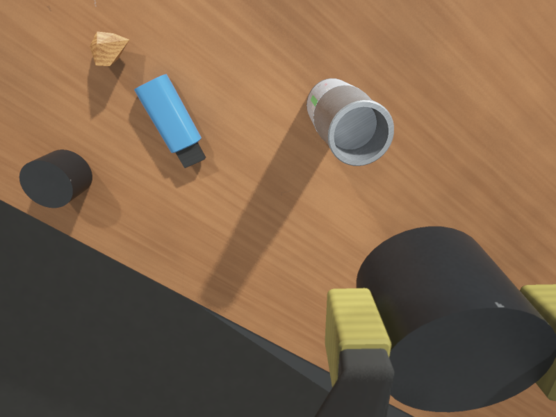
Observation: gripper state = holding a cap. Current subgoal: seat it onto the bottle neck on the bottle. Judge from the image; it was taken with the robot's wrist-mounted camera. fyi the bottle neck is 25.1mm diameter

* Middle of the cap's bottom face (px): [418, 277]
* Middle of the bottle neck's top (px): [361, 134]
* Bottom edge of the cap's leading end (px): [406, 320]
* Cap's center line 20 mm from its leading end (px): [457, 350]
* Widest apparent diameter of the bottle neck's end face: 67 px
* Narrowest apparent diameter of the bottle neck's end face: 60 px
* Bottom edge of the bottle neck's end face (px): [357, 165]
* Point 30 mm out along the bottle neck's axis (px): [384, 158]
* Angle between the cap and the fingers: 6°
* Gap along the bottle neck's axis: 59 mm
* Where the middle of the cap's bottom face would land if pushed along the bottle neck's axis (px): [361, 186]
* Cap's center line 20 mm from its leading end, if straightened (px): [460, 344]
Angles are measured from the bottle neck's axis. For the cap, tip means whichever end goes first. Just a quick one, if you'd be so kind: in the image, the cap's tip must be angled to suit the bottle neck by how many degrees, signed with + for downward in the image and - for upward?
+5°
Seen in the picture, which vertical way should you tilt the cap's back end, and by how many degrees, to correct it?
Up, 5°
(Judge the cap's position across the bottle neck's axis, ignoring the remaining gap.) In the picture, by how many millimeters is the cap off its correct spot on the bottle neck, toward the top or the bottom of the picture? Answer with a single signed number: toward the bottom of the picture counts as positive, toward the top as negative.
+21 mm
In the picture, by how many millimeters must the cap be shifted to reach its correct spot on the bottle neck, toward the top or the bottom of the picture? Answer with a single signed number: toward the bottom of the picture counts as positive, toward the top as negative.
-21 mm
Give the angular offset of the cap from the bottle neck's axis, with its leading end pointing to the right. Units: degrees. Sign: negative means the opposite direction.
0
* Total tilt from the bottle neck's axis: 5°
